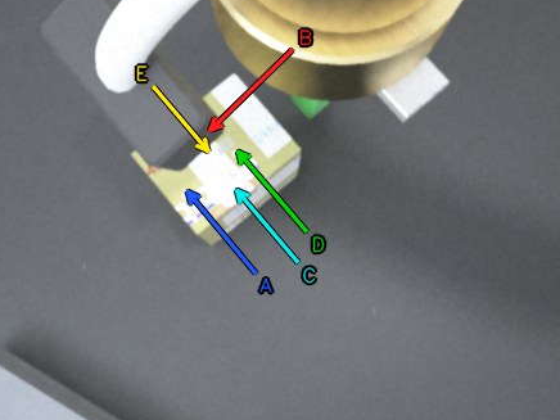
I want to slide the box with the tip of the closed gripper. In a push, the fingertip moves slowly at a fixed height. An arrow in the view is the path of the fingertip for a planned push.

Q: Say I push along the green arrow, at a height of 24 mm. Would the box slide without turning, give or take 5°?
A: No
